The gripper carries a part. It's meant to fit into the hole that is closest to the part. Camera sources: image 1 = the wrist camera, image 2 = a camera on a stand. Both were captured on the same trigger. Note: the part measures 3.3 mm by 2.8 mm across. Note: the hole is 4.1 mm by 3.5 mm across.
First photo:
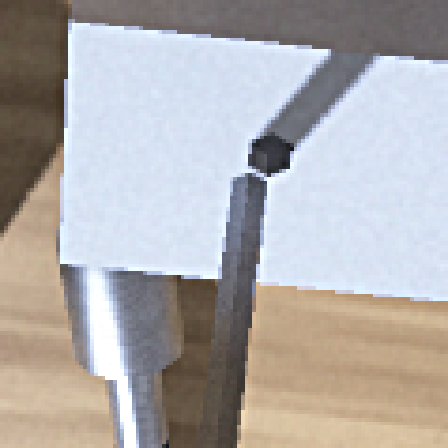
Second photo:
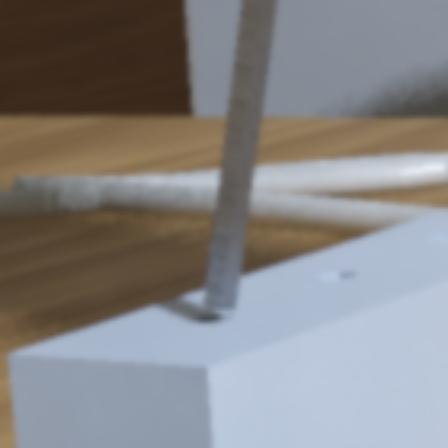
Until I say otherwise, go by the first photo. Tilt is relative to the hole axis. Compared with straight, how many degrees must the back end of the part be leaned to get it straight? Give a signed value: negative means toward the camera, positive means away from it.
-16°
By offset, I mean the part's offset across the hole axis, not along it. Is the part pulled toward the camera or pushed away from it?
pushed
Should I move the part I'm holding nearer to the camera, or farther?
I should move it nearer.
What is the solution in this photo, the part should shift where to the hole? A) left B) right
B
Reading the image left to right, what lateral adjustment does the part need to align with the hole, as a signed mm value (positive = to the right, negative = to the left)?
+1.8 mm
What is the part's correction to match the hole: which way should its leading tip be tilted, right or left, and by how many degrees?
Left, 6 degrees
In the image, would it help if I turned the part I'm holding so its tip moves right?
No
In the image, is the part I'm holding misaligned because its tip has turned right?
Yes
